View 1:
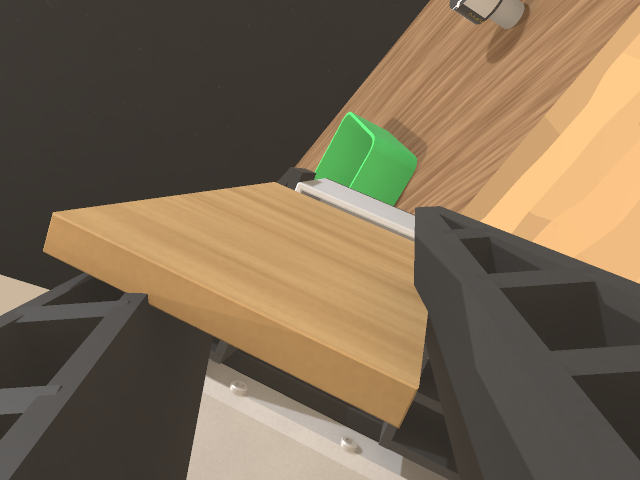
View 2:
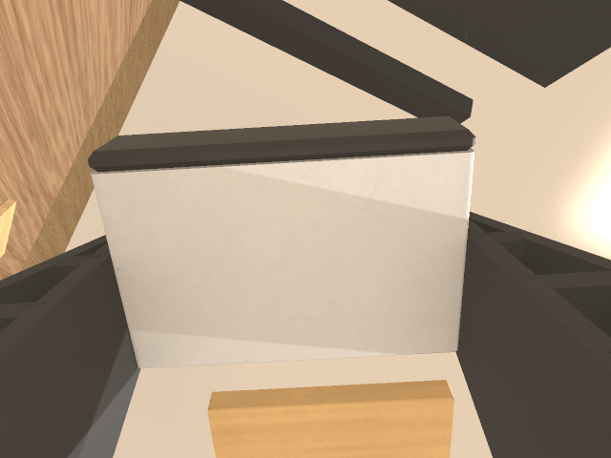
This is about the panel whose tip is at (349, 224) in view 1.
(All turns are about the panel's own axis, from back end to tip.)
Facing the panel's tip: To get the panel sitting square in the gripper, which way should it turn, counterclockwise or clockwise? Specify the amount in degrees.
Clockwise, 26.2°
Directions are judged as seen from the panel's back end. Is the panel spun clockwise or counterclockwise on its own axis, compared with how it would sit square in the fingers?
Clockwise
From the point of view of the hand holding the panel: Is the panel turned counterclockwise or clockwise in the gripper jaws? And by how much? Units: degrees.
Clockwise, 26.2°
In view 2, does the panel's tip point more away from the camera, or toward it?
Toward
